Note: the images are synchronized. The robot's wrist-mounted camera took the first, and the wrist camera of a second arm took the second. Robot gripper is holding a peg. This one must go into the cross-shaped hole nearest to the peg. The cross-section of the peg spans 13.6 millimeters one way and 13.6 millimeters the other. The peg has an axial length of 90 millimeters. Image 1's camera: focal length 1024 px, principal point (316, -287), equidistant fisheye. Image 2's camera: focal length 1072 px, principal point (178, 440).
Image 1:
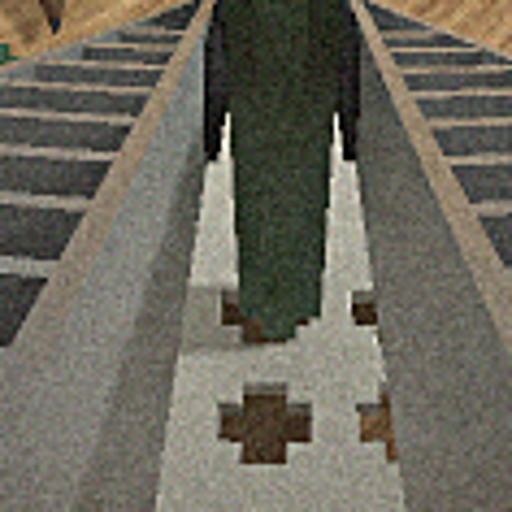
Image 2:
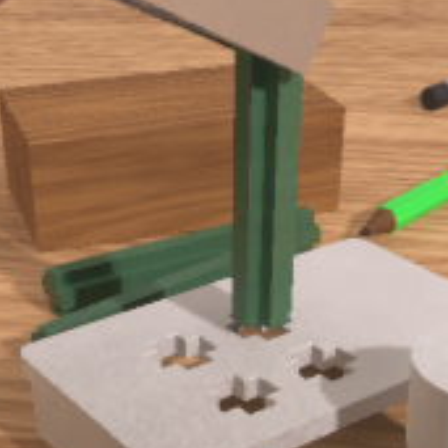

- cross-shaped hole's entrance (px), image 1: (265, 307)
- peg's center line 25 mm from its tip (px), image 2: (264, 218)
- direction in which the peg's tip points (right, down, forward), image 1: [-0.03, 0.88, 0.48]
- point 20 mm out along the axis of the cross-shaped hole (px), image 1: (263, 251)
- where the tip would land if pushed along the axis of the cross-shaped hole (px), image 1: (280, 315)
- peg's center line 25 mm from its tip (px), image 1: (281, 234)
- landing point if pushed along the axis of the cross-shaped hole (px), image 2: (261, 329)
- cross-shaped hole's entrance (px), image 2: (259, 323)
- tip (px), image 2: (261, 317)
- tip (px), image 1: (280, 307)
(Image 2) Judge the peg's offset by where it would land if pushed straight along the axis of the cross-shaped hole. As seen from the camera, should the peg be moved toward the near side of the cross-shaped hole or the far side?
far
